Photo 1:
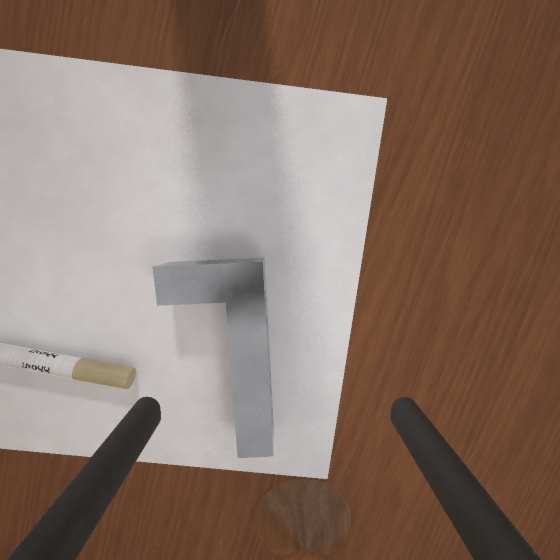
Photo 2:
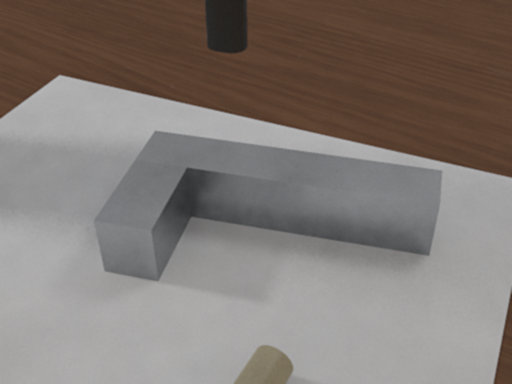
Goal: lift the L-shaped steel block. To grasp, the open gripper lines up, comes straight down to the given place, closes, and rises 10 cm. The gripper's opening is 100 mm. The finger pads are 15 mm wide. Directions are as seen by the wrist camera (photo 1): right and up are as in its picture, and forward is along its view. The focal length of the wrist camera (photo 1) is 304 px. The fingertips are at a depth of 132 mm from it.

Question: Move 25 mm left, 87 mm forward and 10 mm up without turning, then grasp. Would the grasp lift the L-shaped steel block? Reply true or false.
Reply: true
